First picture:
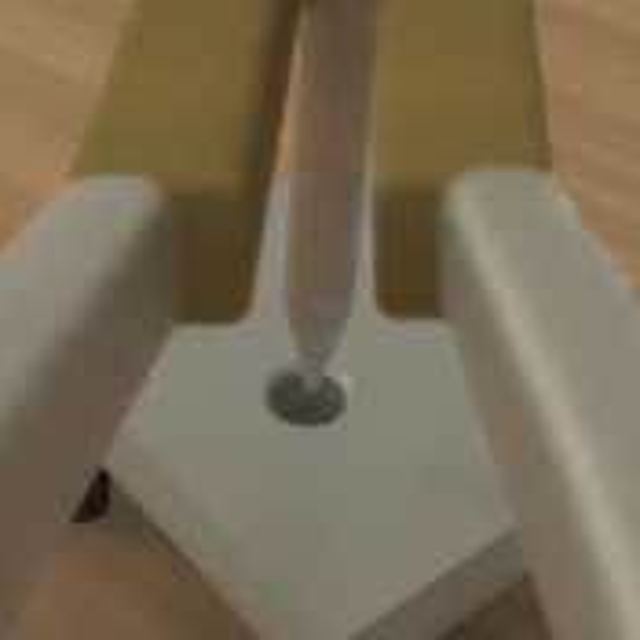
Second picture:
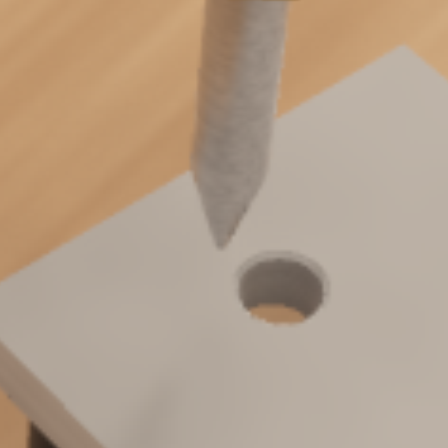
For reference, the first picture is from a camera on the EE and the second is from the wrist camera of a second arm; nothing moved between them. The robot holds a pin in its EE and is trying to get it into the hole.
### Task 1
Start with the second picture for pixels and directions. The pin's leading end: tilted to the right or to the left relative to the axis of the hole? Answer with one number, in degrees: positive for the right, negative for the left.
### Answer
0
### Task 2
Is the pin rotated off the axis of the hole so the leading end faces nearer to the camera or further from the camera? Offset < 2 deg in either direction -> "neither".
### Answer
neither
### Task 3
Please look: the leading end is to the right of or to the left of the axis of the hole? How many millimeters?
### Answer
5.2 mm left
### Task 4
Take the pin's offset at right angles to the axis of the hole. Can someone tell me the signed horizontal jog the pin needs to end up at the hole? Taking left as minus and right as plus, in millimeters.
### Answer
+5.2 mm
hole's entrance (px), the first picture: [308, 393]
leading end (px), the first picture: [311, 389]
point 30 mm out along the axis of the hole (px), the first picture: [332, 86]
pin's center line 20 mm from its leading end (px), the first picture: [328, 179]
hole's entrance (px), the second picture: [281, 287]
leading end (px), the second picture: [220, 245]
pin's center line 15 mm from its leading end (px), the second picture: [235, 109]
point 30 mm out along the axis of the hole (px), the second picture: [322, 6]
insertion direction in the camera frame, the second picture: [0.02, 0.52, 0.85]
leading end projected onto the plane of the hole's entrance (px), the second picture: [216, 286]
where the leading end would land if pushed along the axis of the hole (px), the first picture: [307, 438]
